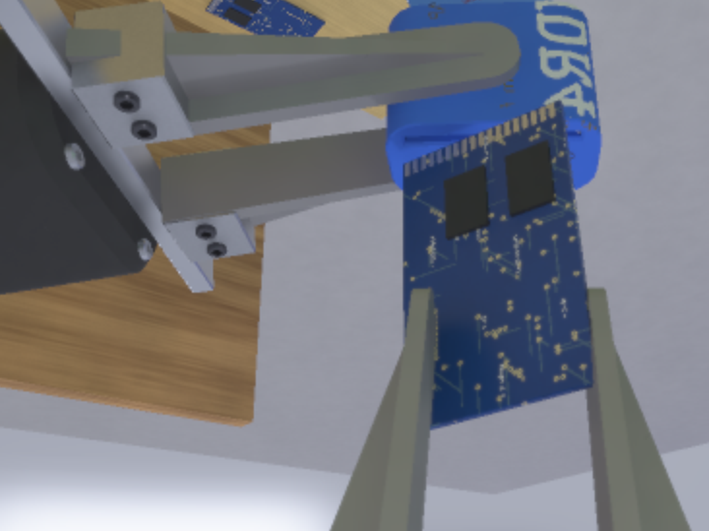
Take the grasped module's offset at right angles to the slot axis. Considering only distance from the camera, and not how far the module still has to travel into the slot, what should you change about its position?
Move it farther from the camera
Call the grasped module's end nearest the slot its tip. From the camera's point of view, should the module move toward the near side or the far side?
Toward the far side.
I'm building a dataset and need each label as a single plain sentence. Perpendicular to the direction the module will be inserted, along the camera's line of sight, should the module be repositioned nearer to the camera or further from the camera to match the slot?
It should be repositioned further from the camera.
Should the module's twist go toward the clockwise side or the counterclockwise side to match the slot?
clockwise
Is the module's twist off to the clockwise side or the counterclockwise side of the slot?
counterclockwise
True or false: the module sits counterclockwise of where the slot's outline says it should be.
True.
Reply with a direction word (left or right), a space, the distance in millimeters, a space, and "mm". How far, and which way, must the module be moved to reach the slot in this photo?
right 2.8 mm
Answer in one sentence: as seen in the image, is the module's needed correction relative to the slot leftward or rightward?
Its needed correction is rightward.
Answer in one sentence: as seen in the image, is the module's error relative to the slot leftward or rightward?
Its error is leftward.
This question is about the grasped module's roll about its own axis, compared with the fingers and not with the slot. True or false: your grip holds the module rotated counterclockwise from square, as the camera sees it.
True
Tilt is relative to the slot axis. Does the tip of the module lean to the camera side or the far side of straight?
It leans to the far side, by 3°.
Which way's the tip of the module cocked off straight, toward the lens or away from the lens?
Away
